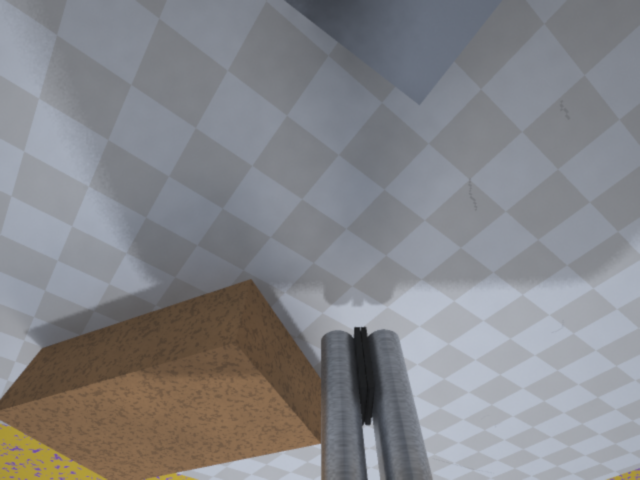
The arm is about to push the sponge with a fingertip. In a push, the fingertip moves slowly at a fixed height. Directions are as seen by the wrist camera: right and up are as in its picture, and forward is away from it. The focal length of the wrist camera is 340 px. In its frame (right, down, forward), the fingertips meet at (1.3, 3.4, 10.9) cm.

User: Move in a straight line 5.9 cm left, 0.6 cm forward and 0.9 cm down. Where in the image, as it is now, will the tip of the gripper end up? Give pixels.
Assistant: (183, 366)

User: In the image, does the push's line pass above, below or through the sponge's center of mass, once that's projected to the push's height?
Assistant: Above it

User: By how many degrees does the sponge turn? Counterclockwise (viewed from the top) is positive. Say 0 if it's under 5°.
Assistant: 19

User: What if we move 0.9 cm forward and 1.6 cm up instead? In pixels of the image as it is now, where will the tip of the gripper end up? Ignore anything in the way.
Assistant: (356, 293)

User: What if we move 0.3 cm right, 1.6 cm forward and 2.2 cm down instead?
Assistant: (361, 390)

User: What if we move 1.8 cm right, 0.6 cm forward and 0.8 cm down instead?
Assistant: (410, 365)

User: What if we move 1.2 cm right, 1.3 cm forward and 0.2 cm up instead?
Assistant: (388, 329)
